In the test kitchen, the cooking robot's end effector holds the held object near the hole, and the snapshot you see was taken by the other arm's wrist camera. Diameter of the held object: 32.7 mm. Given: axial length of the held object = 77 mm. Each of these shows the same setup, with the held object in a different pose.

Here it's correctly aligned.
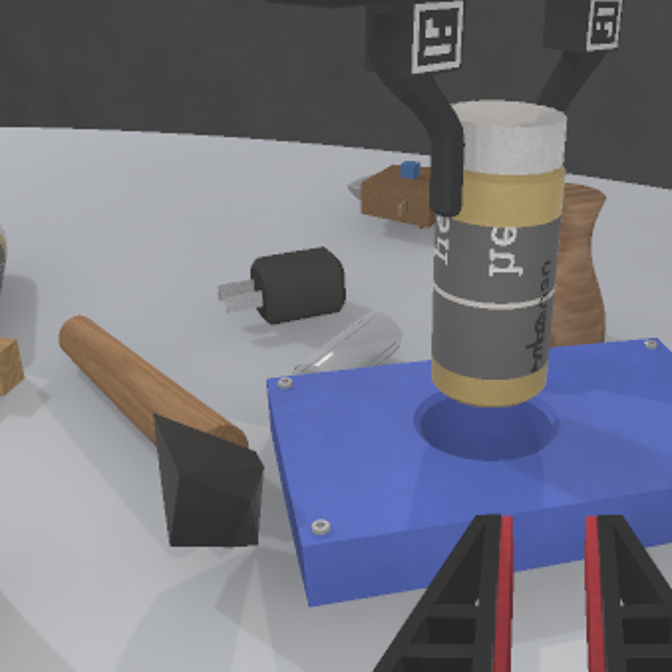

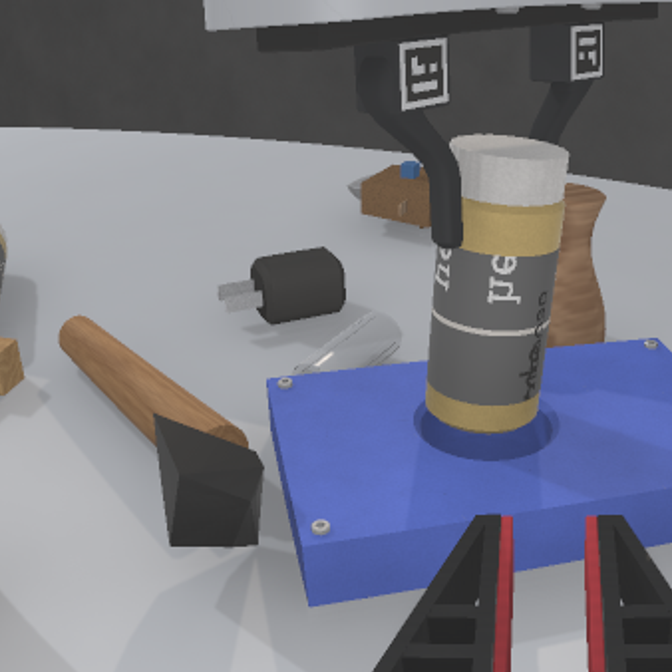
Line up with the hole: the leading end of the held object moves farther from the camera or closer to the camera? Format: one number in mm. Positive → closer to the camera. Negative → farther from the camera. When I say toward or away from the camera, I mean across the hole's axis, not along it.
1
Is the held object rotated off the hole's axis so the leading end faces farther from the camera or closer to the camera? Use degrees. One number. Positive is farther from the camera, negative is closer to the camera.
-3
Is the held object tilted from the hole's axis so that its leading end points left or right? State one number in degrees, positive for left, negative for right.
3
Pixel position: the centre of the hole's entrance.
(486, 420)
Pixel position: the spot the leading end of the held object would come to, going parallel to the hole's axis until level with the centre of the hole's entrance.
(480, 417)

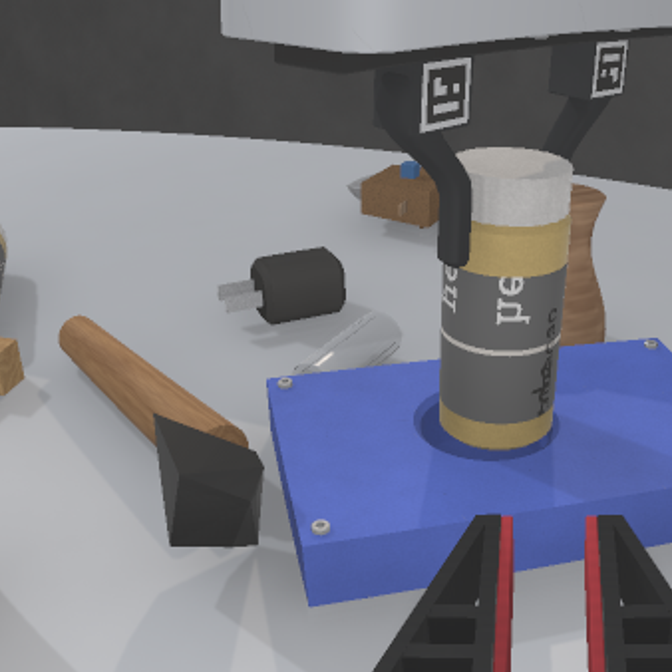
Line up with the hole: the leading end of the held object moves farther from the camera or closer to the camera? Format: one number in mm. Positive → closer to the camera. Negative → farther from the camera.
-2
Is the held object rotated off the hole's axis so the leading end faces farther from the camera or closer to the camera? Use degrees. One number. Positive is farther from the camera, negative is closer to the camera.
0
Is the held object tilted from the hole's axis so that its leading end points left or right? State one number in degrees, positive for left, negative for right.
0
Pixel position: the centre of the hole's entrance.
(486, 420)
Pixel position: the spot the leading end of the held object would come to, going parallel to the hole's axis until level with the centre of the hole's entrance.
(495, 423)

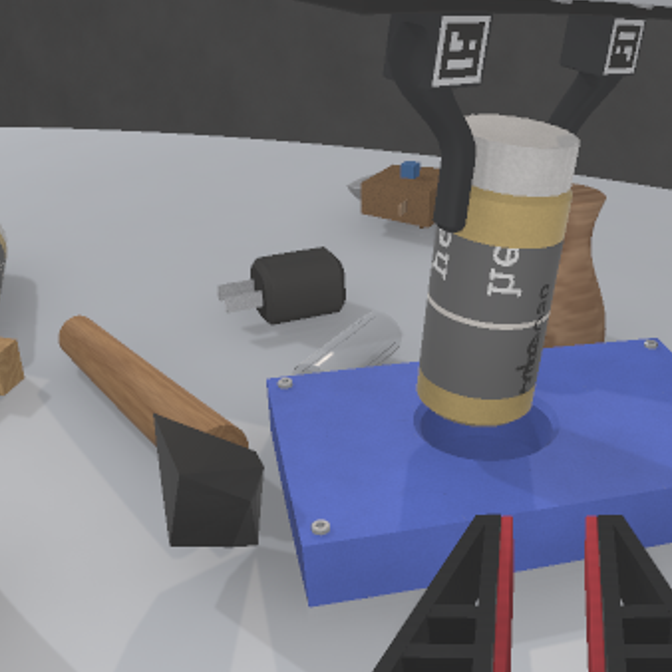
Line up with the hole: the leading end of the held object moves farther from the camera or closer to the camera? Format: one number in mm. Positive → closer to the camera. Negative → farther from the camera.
-5
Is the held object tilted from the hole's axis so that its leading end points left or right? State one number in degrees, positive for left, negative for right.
5
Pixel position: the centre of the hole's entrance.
(486, 420)
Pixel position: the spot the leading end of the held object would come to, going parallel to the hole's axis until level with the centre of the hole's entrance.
(472, 428)

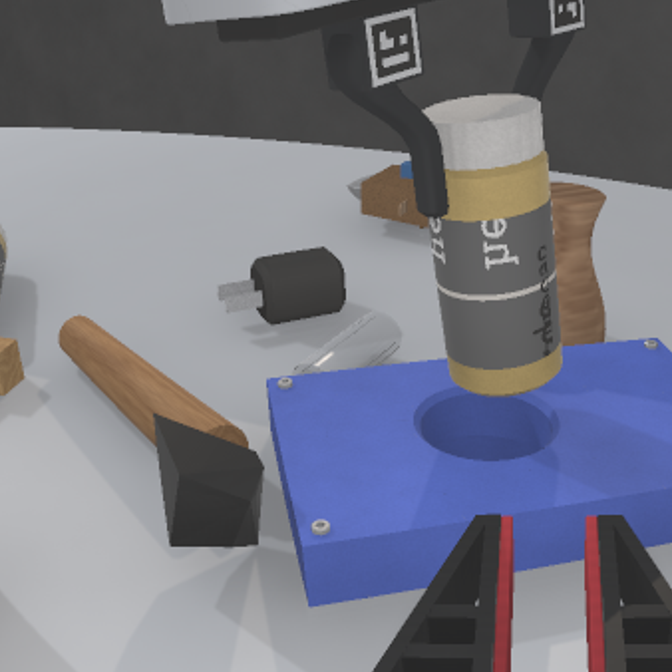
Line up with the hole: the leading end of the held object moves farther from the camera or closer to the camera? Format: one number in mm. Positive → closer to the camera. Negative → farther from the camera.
6
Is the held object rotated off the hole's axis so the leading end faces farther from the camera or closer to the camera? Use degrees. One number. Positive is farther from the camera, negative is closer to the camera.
1
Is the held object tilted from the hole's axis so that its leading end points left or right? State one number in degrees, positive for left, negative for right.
-9
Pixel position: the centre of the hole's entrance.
(486, 420)
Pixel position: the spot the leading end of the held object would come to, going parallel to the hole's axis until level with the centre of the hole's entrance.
(503, 411)
